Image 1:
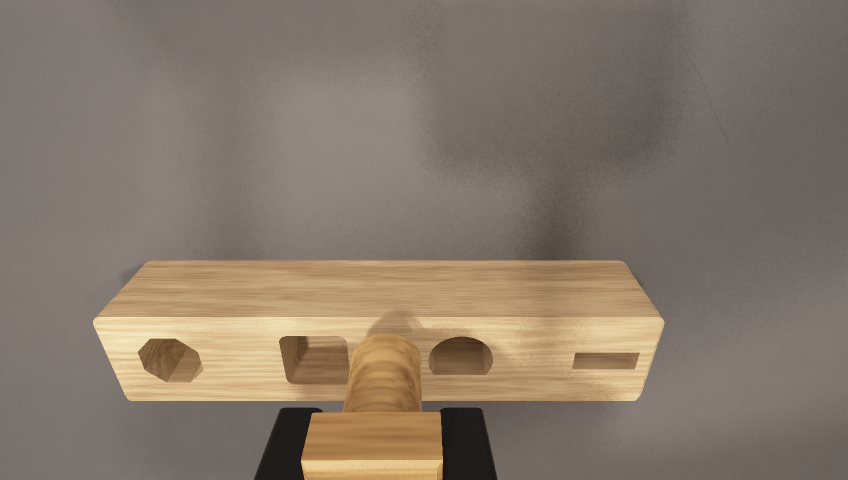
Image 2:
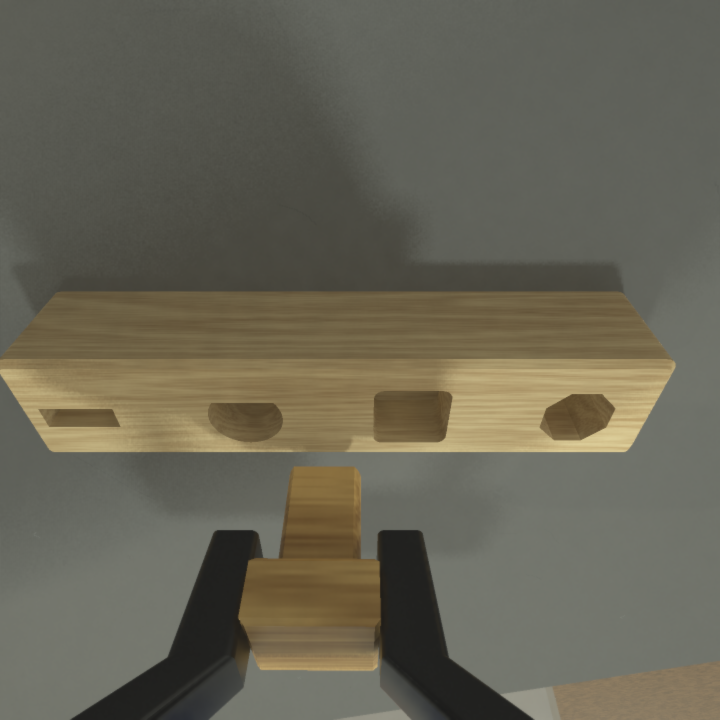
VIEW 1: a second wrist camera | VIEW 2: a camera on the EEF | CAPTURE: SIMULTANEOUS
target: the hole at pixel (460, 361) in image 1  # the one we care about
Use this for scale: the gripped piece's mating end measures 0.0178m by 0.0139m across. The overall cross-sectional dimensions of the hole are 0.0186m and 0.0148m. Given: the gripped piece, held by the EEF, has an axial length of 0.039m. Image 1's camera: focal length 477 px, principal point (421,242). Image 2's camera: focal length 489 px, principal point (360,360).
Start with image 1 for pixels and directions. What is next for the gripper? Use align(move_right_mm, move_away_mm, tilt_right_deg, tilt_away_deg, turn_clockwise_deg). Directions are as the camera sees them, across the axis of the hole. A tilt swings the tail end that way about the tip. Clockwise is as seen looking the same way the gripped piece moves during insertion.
align(19.9, 11.0, 0, 1, 0)

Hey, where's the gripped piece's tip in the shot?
(386,360)

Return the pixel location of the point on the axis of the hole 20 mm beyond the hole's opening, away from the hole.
(466,418)

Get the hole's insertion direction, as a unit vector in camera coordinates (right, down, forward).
[0.00, -0.51, 0.86]

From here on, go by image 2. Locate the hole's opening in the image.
(245,418)

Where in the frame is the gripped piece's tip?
(325,478)

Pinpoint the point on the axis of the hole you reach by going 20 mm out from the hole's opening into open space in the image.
(229,485)

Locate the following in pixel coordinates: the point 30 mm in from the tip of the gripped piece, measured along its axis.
(316,603)

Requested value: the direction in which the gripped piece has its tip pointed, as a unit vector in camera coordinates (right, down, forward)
[0.01, -0.66, 0.75]

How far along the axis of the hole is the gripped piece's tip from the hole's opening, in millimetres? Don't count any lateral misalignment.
10.5 mm

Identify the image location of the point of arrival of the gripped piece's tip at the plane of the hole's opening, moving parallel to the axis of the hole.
(327,445)

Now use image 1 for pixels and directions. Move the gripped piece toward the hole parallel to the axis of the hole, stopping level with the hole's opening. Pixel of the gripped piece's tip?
(389,332)

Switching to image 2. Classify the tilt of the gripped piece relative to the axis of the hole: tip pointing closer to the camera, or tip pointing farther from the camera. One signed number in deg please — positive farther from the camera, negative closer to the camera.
-1

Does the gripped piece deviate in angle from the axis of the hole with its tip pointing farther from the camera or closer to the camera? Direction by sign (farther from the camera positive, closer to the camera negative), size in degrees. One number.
-1
